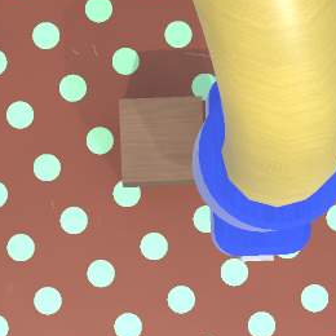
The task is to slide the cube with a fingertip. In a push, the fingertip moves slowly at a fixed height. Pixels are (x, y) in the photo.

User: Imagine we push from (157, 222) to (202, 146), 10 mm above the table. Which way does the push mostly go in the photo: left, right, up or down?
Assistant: up

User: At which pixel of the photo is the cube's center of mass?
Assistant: (161, 143)

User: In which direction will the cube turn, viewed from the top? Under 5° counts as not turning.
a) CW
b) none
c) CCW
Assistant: c
